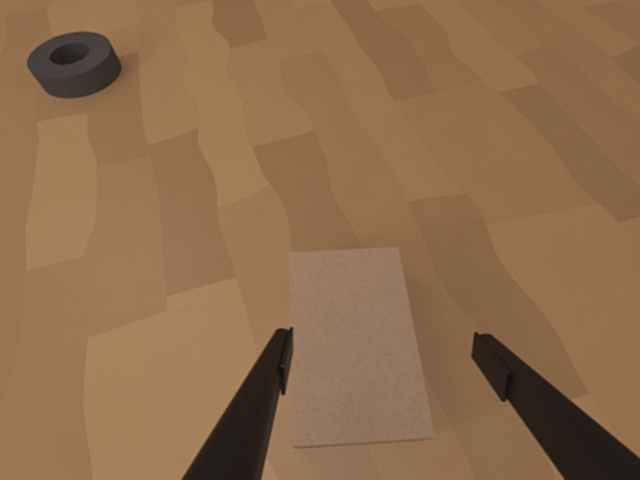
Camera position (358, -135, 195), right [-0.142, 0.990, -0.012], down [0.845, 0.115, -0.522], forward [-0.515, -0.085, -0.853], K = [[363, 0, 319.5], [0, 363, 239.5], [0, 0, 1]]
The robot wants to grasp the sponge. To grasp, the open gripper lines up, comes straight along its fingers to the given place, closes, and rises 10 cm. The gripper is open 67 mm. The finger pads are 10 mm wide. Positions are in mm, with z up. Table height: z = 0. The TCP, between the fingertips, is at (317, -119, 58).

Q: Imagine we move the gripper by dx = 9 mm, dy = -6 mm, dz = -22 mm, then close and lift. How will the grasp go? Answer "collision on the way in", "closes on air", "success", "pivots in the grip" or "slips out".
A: closes on air
